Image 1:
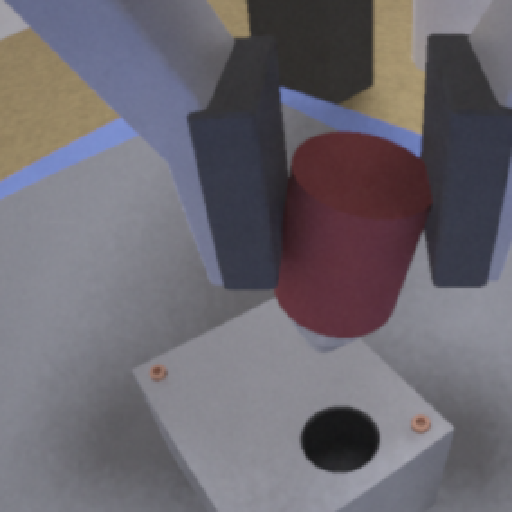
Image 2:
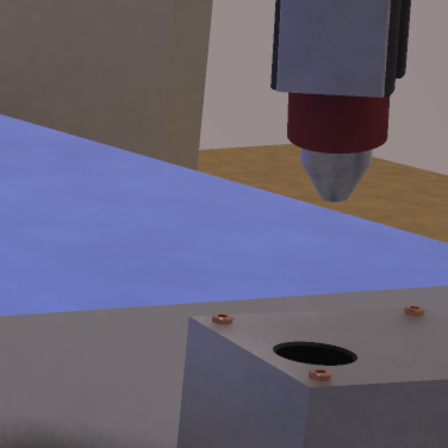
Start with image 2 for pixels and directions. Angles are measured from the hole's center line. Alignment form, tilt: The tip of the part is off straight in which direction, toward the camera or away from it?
The tip is off straight by 12° away from the camera.
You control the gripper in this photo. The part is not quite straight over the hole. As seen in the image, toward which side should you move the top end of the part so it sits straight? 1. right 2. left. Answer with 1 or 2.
1
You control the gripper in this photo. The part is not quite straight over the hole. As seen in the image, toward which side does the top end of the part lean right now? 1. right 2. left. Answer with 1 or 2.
2
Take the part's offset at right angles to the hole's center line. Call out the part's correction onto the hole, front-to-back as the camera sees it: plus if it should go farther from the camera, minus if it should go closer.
-2.3 mm
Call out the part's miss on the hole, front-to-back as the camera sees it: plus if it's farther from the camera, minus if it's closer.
+2.3 mm
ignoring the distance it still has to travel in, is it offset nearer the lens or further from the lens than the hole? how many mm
further from the lens, 2.3 mm
